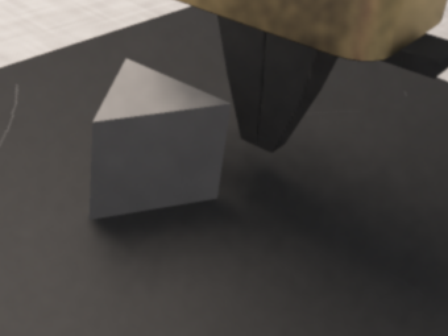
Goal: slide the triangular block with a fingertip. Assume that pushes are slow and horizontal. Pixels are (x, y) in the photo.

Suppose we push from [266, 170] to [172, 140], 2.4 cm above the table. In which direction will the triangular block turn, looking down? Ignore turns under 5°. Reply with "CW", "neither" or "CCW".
CCW
